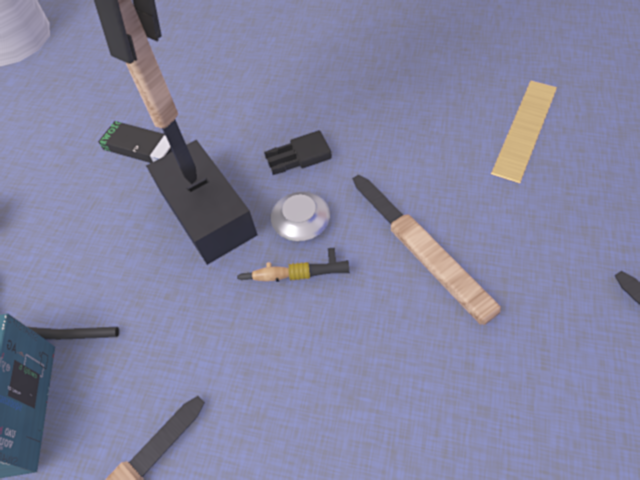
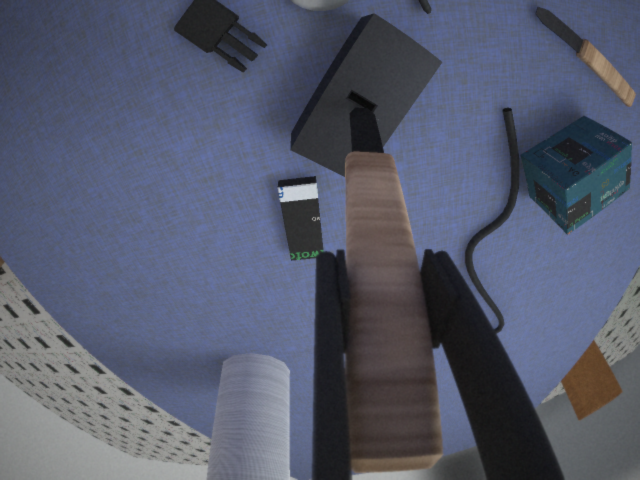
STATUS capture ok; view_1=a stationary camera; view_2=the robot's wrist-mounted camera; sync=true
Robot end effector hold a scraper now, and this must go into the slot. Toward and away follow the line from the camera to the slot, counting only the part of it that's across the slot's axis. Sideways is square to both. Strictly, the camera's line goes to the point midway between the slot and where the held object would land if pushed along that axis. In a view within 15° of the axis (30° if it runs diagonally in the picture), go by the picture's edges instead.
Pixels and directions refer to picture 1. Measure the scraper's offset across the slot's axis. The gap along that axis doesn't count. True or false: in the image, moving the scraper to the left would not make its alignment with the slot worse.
False

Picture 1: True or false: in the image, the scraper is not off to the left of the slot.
False

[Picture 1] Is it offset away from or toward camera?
Away

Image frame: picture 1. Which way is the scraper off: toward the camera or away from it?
Away from the camera, 2.5 mm.

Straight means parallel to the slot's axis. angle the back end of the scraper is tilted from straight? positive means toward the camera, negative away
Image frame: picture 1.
-11°

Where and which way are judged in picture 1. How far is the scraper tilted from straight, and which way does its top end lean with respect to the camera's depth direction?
11 degrees, top end away from the camera

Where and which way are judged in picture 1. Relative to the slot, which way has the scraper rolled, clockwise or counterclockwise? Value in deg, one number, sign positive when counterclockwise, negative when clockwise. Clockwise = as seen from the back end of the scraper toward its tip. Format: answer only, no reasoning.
30

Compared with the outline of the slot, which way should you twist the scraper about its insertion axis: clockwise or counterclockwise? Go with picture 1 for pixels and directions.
Twist it clockwise.
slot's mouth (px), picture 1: [197, 185]
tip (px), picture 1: [194, 181]
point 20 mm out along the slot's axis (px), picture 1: [188, 164]
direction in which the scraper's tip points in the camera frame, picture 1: [0.15, 0.67, 0.73]
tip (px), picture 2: [361, 108]
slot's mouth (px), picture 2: [362, 102]
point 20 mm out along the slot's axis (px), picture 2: [371, 112]
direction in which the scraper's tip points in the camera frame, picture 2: [0.06, -0.72, 0.69]
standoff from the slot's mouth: 1.3 mm
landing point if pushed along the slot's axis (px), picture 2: [360, 107]
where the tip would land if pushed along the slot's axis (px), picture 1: [194, 183]
